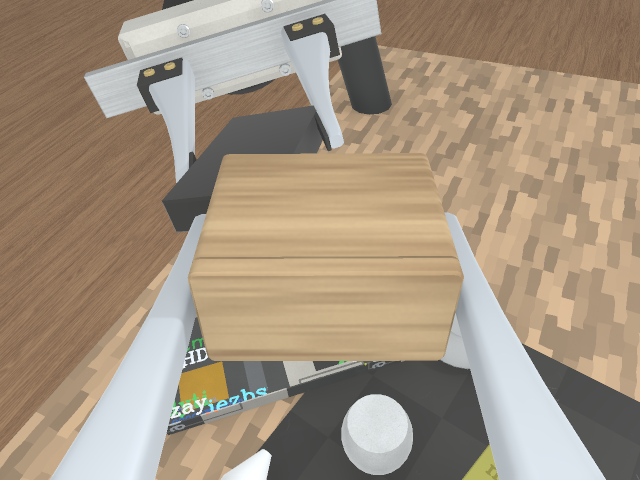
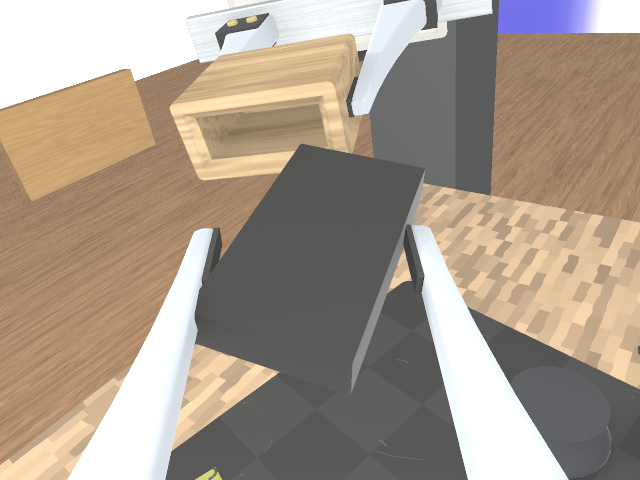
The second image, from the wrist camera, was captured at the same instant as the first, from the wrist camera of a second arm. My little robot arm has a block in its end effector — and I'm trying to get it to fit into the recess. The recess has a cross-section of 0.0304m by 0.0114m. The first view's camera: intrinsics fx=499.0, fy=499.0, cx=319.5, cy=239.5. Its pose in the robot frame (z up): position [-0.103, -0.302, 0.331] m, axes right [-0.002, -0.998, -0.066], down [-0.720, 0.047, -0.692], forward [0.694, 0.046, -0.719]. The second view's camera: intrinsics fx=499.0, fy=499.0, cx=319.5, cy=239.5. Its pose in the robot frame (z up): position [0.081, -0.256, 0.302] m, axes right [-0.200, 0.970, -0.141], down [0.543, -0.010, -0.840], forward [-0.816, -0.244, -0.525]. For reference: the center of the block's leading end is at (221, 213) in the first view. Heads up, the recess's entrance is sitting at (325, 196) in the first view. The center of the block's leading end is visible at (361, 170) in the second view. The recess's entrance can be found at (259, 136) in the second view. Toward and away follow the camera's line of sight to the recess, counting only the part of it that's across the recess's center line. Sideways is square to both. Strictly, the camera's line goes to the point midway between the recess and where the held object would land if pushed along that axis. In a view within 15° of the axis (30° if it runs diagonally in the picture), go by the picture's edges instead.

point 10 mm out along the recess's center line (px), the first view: (324, 170)
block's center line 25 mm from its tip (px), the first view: (254, 162)
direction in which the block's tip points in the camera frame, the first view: [-0.20, 0.59, -0.78]
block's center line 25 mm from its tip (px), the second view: (321, 246)
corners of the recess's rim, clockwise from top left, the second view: (192, 121), (316, 105), (326, 151), (209, 163)
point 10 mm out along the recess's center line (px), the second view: (246, 157)
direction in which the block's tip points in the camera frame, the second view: [0.35, -0.67, 0.65]
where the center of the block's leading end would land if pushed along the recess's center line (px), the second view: (364, 158)
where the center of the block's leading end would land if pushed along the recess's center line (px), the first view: (217, 229)

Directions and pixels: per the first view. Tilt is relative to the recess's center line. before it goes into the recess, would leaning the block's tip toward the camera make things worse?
yes

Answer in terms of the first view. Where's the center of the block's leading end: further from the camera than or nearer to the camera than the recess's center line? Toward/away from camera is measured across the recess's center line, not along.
further

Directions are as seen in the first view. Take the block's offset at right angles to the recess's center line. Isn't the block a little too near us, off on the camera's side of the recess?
No

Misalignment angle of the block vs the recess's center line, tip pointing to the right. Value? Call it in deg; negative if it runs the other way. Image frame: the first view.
-12

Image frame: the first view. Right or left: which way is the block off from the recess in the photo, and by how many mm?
Left, 22 mm

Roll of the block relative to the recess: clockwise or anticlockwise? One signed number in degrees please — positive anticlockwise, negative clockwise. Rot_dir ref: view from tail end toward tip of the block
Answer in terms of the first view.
-13

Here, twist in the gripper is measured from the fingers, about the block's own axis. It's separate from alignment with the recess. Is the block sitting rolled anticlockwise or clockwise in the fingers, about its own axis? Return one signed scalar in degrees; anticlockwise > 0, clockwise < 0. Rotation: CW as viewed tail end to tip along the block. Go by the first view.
1
